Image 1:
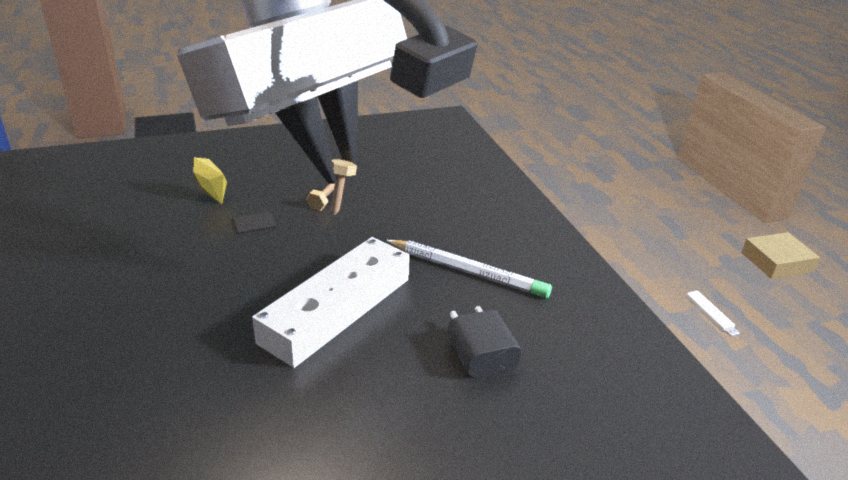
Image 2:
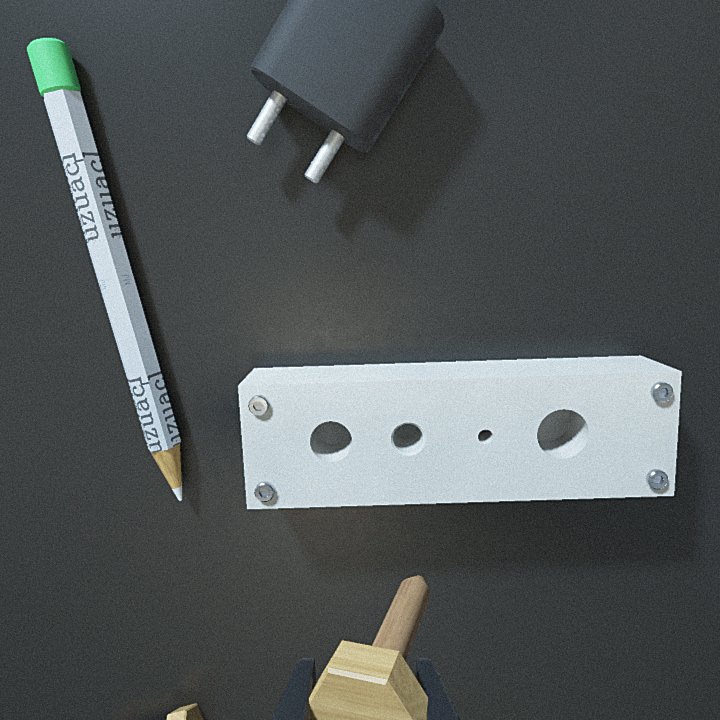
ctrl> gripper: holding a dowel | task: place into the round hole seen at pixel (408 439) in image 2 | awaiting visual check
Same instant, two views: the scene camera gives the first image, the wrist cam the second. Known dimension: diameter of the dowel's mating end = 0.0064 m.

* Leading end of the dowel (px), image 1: (334, 213)
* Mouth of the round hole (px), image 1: (351, 274)
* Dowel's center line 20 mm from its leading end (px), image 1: (339, 186)
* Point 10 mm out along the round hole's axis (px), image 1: (350, 263)
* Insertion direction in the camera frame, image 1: [-0.04, 0.82, 0.57]
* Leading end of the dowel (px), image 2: (419, 580)
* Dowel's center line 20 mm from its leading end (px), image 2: (391, 646)
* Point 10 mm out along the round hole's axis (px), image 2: (411, 451)
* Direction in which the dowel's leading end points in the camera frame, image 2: [0.33, -0.21, 0.92]
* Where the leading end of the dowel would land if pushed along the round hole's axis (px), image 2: (404, 492)
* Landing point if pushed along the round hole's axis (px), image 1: (335, 265)
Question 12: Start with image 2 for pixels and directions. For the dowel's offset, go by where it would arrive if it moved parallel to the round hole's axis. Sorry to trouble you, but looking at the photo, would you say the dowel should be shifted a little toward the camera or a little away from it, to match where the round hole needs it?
toward
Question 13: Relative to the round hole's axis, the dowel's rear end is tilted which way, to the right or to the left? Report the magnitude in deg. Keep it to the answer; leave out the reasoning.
20° left
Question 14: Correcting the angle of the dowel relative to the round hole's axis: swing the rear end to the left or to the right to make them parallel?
Right
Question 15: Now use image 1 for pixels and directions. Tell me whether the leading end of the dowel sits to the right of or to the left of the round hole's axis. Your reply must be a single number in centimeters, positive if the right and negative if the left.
-1.07
